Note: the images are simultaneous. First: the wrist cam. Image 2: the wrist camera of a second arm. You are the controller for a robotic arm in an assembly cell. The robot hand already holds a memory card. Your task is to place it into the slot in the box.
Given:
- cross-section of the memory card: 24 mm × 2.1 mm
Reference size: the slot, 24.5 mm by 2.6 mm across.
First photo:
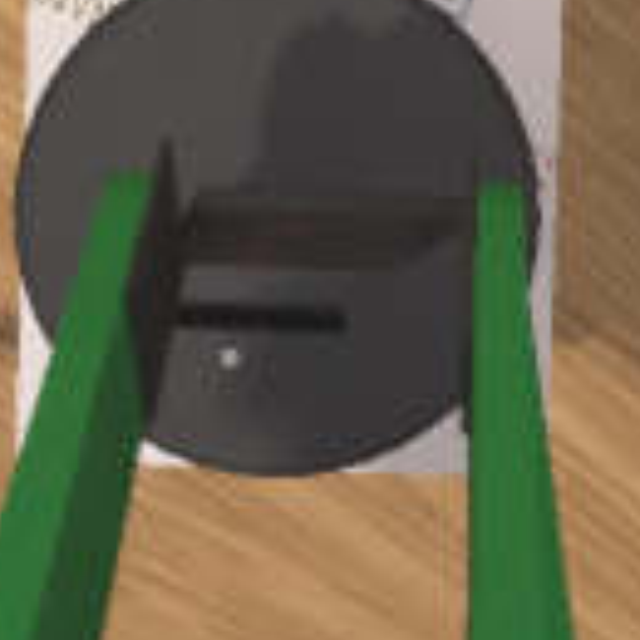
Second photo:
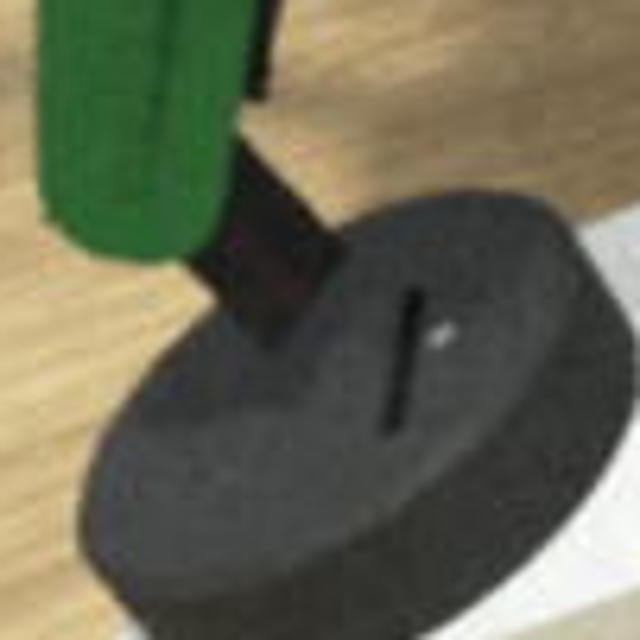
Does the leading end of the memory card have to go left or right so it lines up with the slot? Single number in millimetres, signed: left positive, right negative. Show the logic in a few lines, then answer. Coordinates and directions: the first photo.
Leading end at (281, 259), slot at (231, 316)
Gap along the axis ≈ 6.1 mm
Pushed straight in, it lands at (287, 251)
Its miss has a component of 55.6 px right
Scale that way ≈ 9.12 px/mm
Offset = 55.6 / 9.12 = 6.1 mm
Final answer: 6.1
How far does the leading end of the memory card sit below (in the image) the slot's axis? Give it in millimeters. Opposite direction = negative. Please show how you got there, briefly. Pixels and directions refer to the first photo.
Leading end at (281, 259), slot at (231, 316)
Gap along the axis ≈ 6.1 mm
Pushed straight in, it lands at (287, 251)
Its miss has a component of 64.3 px up in the image
Scale that way ≈ 9.12 px/mm
Offset = 64.3 / 9.12 = 7.1 mm
Final answer: -7.1
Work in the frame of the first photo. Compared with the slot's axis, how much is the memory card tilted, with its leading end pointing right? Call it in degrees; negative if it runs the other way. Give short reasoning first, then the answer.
Leading end at (281, 259)
30 mm back along its center line: (335, 207)
If it were straight, that would be at (244, 303)
The difference has a component of 88.6 px right
At about 11.47 px/mm, that's 88.6 / 11.47 = 7.7 mm
Its tail end leans asin(7.7 / 30) = 15° that way, so its leading end points left
Final answer: -15
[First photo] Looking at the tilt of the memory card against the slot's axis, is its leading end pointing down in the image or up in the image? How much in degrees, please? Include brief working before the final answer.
Leading end at (281, 259)
30 mm back along its center line: (335, 207)
If it were straight, that would be at (244, 303)
The difference has a component of 92.9 px up in the image
At about 11.47 px/mm, that's 92.9 / 11.47 = 8.1 mm
Its tail end leans asin(8.1 / 30) = 16° that way, so its leading end points down in the image
Final answer: down, 16 degrees
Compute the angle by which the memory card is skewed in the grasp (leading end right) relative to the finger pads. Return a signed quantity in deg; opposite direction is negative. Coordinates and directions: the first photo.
-14
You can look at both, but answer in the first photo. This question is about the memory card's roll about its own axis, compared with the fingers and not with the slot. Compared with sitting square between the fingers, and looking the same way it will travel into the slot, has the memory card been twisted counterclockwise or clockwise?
counterclockwise
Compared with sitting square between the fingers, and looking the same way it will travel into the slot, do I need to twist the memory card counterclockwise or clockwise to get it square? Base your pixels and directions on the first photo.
clockwise
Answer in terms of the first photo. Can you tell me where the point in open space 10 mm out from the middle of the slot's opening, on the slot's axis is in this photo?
(218, 331)
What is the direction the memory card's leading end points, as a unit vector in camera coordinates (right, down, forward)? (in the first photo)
[-0.24, 0.25, 0.94]
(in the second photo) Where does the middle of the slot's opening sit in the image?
(402, 354)
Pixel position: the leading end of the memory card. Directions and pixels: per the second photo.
(312, 301)
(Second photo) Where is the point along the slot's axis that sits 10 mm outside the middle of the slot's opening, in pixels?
(347, 276)
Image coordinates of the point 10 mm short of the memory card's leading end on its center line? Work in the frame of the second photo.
(241, 226)
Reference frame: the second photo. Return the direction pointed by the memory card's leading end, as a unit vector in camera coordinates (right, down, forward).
[0.68, 0.72, 0.11]
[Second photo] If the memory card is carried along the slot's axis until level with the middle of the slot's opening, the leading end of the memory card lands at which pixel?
(345, 347)
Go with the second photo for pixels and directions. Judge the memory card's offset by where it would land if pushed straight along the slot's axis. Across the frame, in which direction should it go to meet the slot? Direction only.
right
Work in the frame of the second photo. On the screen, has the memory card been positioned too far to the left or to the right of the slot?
It has been positioned too far to the left.
